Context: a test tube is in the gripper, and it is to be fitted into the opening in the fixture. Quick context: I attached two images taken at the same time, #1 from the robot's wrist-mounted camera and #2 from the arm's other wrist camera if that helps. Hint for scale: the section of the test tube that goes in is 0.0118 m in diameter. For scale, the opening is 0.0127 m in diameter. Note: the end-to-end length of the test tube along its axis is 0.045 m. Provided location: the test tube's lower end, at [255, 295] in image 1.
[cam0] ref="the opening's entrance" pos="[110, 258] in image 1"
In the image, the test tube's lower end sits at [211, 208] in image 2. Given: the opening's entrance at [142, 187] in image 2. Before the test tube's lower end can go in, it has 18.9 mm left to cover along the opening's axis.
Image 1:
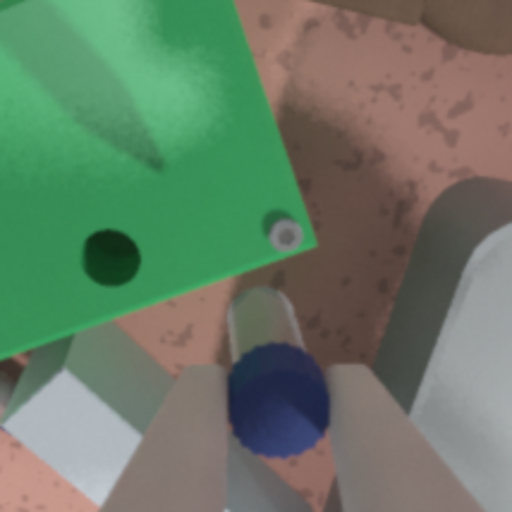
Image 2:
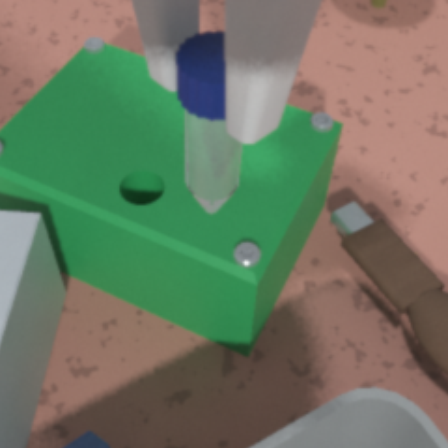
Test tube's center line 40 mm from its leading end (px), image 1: [277, 396]
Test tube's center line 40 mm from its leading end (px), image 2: [215, 79]
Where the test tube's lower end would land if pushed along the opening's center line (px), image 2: [210, 254]
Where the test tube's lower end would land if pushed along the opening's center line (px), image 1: [251, 263]
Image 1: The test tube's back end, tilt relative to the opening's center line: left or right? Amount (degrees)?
Right, 2°
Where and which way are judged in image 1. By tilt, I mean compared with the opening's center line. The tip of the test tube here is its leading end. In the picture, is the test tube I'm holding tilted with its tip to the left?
Yes
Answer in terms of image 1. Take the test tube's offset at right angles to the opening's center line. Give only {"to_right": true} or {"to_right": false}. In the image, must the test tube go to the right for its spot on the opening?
{"to_right": false}
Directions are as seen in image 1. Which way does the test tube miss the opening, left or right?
right
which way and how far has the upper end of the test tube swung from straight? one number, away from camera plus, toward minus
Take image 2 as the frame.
-2°
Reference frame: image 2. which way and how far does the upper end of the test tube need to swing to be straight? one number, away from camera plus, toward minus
+2°
